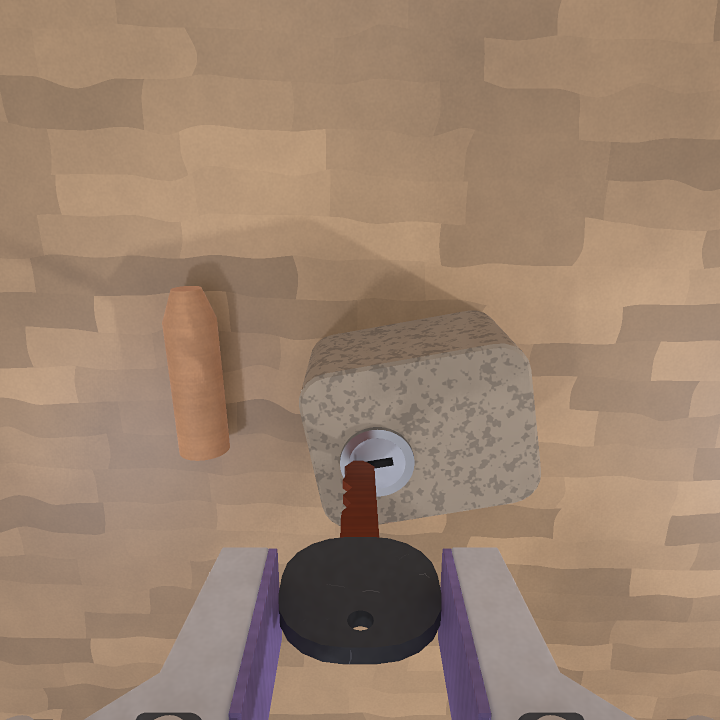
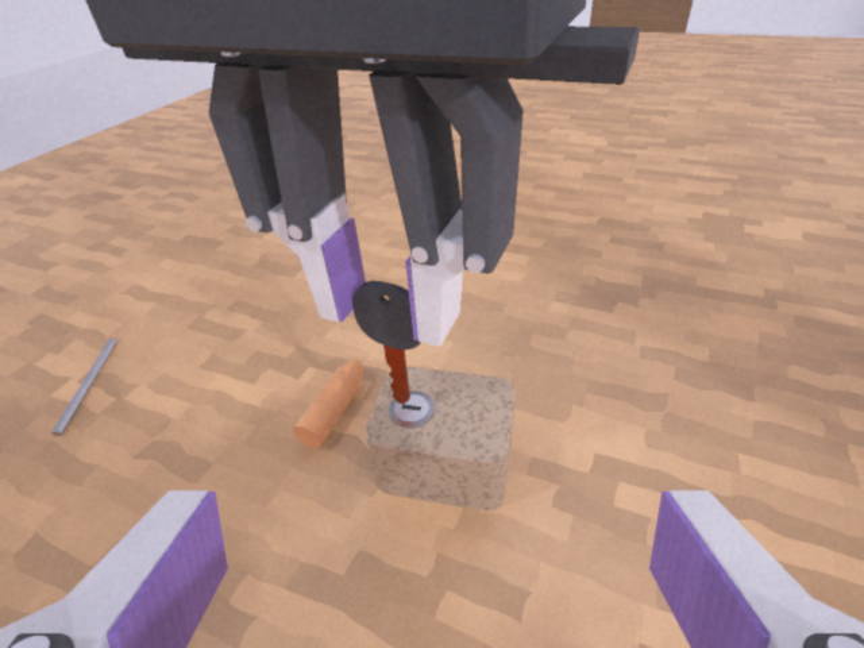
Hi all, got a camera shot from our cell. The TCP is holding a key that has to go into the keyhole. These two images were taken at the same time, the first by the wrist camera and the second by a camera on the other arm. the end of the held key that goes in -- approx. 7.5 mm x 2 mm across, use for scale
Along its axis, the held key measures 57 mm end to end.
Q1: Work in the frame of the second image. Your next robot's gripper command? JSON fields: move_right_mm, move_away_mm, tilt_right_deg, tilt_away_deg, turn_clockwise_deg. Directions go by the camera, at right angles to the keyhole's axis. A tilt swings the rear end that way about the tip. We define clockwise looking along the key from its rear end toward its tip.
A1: {"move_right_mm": 3.6, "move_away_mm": -2.8, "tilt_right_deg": 0, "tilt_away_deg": 0, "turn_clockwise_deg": -10}

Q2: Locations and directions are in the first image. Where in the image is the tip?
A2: (358, 464)

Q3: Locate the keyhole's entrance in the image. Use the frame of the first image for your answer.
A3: (377, 463)

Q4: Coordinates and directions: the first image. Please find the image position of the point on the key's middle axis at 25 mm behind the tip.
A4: (359, 525)

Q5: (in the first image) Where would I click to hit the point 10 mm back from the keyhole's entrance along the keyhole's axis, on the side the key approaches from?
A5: (378, 485)

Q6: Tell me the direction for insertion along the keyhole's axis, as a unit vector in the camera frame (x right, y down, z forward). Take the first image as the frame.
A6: [0.00, -0.31, 0.95]

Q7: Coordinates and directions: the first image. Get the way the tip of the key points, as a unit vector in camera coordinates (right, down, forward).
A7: [-0.01, -0.31, 0.95]

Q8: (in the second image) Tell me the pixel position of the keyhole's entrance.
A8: (411, 407)

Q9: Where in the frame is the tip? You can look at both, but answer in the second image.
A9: (401, 401)

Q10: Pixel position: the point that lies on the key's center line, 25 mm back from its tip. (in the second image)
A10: (395, 356)

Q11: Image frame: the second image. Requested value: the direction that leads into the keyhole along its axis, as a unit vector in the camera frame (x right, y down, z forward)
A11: [0.05, 0.75, 0.65]

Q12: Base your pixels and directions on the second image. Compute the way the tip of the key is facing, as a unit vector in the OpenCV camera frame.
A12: [0.04, 0.75, 0.66]

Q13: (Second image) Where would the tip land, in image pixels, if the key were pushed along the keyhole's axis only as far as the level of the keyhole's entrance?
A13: (401, 403)

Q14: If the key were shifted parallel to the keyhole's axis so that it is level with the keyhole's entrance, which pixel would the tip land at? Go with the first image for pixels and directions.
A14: (358, 462)
